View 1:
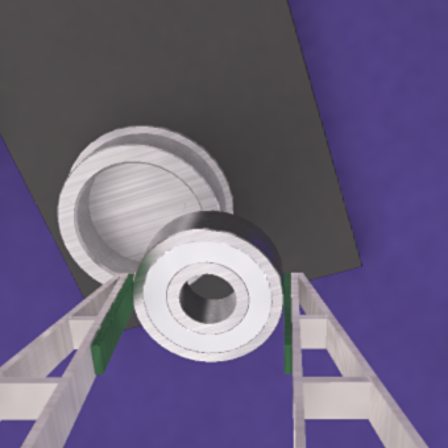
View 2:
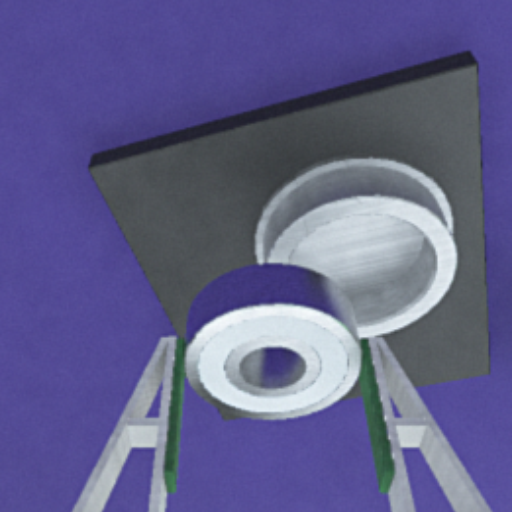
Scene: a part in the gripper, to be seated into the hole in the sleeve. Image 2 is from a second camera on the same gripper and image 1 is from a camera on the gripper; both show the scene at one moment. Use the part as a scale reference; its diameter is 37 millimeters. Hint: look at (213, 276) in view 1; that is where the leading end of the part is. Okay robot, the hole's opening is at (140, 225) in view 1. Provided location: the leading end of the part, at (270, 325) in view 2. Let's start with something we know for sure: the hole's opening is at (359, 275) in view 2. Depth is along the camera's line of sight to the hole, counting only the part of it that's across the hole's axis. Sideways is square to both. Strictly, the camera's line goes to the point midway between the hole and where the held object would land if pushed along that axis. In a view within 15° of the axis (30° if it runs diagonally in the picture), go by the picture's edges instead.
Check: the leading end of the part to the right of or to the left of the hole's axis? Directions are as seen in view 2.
Left
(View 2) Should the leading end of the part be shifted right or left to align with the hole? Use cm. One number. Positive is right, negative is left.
2.24
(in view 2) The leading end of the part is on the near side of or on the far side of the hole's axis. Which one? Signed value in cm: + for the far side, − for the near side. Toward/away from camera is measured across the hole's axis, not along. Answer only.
-0.95
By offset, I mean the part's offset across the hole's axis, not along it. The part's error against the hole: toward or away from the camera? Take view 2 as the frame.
Toward
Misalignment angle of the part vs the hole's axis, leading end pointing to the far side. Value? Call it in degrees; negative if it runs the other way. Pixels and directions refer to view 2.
-0.2
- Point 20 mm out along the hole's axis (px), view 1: (122, 254)
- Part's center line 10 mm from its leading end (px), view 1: (208, 295)
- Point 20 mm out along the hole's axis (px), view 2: (372, 333)
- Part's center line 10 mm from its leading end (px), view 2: (272, 360)
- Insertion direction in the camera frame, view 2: [0.00, -0.68, 0.74]
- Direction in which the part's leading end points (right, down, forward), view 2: [0.00, -0.68, 0.73]
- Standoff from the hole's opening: 2.25 cm
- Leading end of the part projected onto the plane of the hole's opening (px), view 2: (266, 259)
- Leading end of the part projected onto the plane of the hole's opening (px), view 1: (221, 241)
